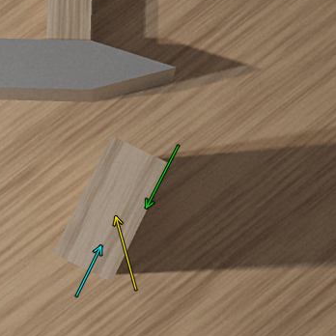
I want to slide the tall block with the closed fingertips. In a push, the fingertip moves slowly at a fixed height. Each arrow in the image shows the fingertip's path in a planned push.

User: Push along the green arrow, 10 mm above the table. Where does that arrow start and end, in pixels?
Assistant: From (178, 145) to (146, 207)

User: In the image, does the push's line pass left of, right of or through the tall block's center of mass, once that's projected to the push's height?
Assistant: Right of it

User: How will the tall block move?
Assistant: It slides, and turns clockwise by about 15° (seen from above).
